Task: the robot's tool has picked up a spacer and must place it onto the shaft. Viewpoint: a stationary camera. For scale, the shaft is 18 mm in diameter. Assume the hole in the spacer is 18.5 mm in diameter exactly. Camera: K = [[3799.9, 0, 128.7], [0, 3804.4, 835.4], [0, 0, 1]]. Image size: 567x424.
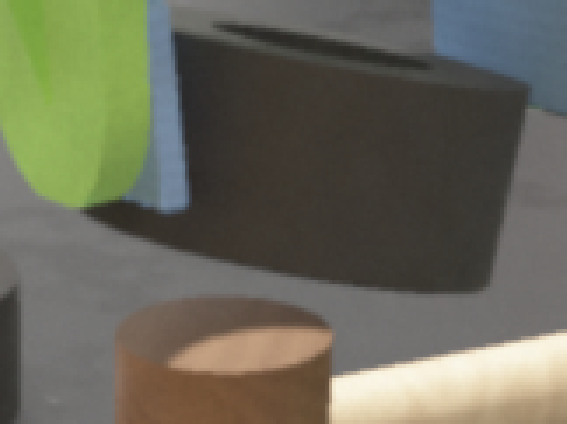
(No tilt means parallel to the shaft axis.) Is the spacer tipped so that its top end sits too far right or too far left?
right
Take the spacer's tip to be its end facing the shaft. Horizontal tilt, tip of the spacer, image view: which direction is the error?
Left
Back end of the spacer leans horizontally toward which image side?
Right
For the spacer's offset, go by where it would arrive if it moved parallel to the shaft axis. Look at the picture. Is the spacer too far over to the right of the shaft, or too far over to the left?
right
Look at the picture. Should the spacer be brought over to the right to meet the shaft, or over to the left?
left
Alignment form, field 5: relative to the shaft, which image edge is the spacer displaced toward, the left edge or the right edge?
Right edge
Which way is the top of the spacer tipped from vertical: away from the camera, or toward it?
away
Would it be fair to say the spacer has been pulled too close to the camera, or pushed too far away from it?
pushed
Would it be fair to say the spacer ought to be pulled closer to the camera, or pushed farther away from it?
pulled
